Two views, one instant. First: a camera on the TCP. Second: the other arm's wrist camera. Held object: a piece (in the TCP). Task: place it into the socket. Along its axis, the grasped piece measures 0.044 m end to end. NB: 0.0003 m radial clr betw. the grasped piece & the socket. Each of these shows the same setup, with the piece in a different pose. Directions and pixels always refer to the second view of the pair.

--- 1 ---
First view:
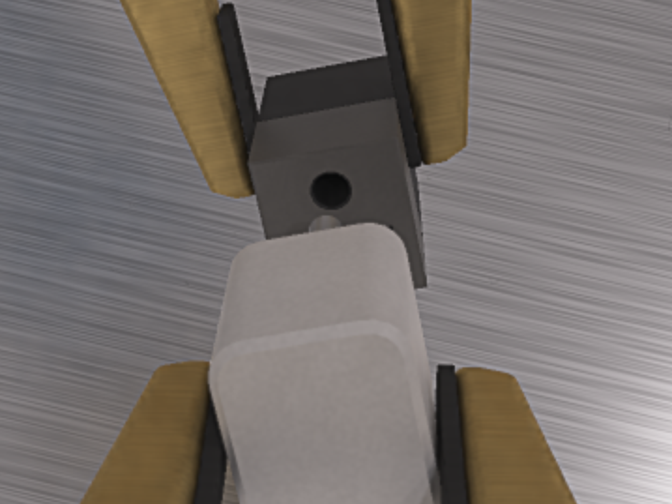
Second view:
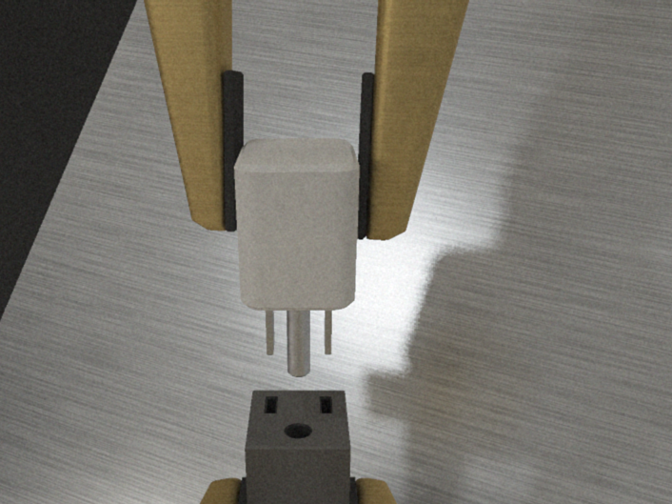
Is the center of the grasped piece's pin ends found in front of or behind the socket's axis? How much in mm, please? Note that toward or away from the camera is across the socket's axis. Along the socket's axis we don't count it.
0 mm

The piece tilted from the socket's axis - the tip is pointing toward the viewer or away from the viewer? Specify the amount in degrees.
0°

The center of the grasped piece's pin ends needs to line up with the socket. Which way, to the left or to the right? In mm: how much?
0 mm

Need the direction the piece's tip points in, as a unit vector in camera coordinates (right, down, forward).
[0.00, 0.90, 0.44]

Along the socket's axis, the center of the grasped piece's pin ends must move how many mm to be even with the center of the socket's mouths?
14 mm

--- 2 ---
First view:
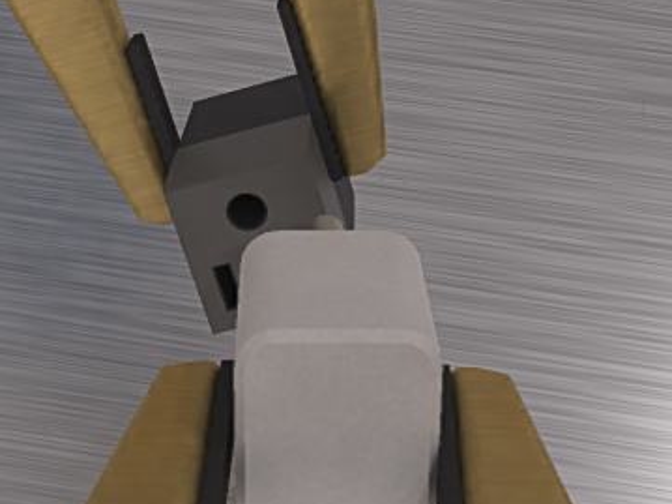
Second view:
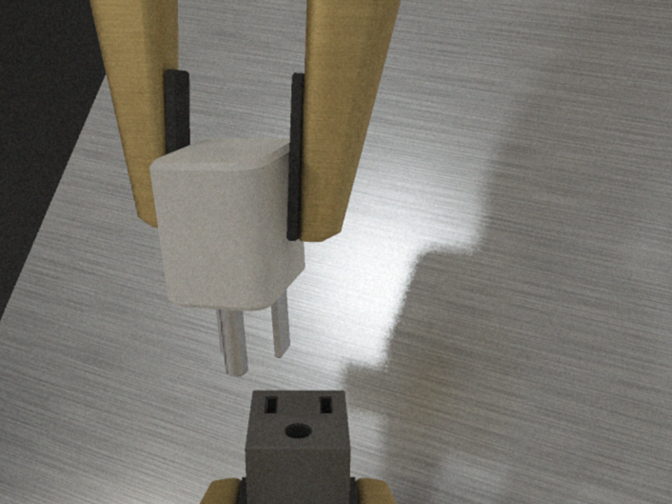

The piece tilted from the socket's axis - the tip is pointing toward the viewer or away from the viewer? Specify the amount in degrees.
1° toward

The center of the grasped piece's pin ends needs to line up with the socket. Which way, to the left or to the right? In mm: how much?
11 mm right

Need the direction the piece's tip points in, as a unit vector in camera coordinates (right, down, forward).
[0.05, 0.91, 0.42]

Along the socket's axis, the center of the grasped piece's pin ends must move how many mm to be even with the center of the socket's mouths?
14 mm

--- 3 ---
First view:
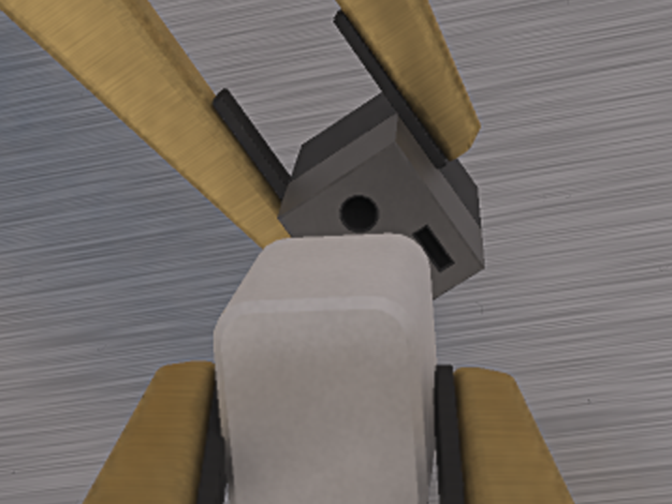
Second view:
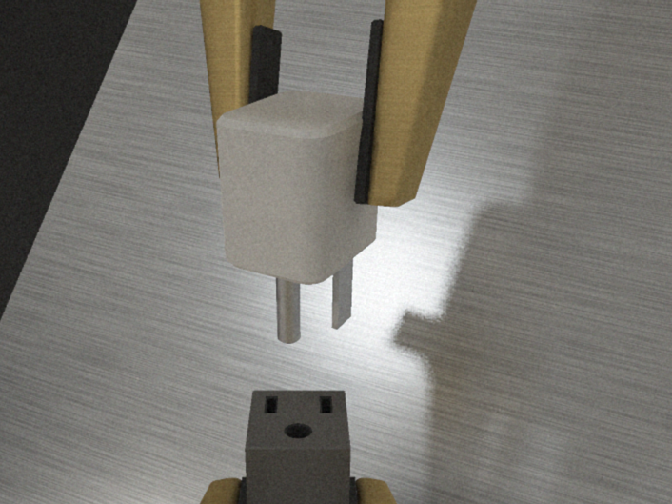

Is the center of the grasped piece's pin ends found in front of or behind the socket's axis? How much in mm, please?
1 mm in front

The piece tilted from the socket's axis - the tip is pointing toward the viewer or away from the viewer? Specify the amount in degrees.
5° away

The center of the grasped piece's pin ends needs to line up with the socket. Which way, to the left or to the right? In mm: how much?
1 mm left

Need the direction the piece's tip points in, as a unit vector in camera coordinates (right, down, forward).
[0.00, 0.86, 0.52]

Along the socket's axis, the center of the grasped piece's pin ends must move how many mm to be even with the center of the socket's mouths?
23 mm

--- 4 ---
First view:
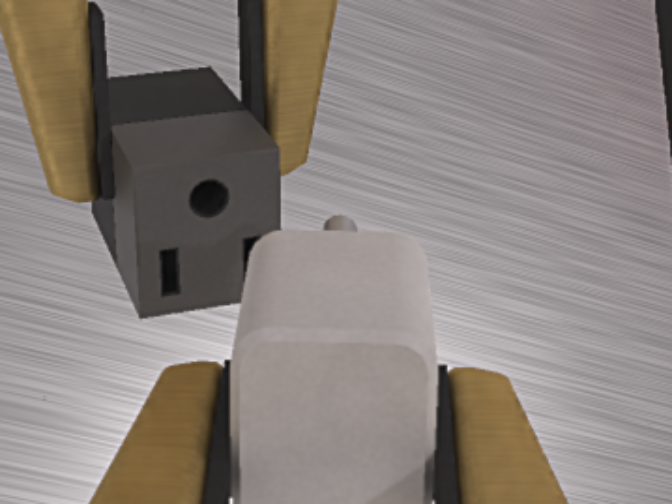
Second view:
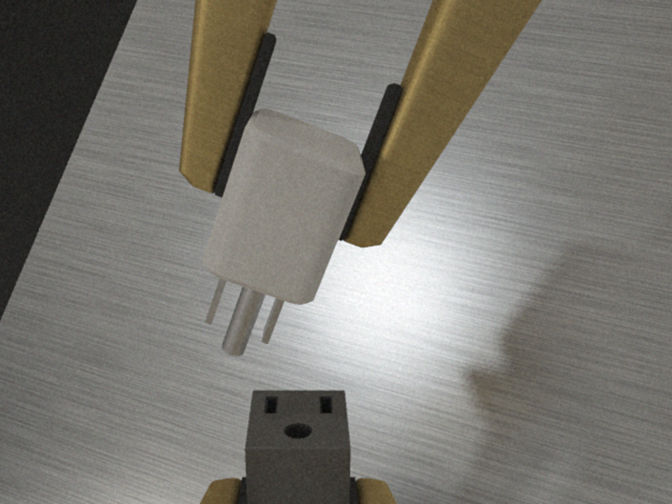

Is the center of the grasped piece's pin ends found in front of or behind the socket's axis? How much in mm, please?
1 mm in front

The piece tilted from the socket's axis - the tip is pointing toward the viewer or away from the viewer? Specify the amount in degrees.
2° away

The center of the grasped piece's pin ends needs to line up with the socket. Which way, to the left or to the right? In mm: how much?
13 mm right

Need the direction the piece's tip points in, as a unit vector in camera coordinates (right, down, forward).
[-0.35, 0.84, 0.42]

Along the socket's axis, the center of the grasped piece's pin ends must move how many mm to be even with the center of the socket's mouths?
20 mm
